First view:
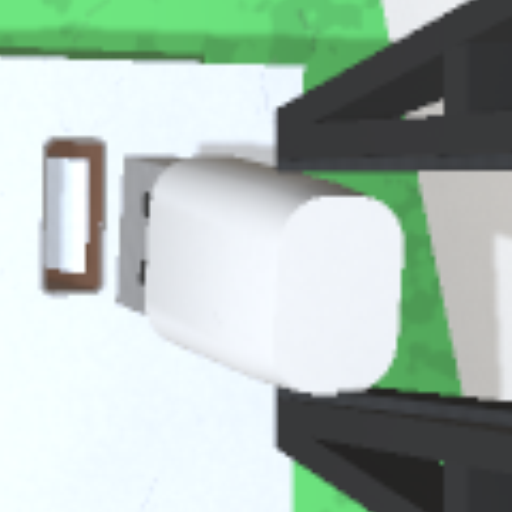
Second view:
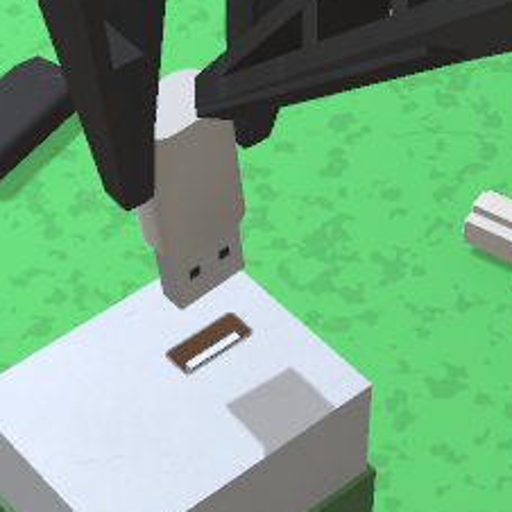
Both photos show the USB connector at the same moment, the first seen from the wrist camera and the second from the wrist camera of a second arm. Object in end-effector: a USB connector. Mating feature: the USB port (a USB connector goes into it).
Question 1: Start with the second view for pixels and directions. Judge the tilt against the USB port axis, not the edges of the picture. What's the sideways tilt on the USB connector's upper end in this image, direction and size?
Left, 5°

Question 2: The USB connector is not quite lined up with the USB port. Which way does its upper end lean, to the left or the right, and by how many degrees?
To the left, 5°

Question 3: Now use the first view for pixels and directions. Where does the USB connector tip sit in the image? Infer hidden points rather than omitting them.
(144, 229)

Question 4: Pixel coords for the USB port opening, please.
(73, 216)

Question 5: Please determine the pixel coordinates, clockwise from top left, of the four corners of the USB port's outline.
(47, 141), (103, 142), (99, 290), (44, 291)

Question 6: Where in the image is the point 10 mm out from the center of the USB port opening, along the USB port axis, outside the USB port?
(124, 223)

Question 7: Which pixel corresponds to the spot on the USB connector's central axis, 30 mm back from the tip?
(312, 286)

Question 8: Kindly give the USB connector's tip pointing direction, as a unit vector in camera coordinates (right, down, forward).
[-0.46, -0.12, 0.88]

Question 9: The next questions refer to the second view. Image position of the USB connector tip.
(204, 281)

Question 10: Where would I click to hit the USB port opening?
(209, 343)

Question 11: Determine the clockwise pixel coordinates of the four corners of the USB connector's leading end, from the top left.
(162, 295), (226, 251), (246, 267), (181, 311)

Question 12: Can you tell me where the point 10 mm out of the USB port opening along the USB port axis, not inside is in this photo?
(206, 298)

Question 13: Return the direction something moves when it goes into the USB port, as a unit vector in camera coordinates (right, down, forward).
[0.02, 0.63, 0.78]

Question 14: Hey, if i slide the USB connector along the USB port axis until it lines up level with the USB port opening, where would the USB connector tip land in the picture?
(208, 343)

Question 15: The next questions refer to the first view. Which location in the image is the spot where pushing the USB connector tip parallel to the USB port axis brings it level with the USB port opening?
(73, 218)

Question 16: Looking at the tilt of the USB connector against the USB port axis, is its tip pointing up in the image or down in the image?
up
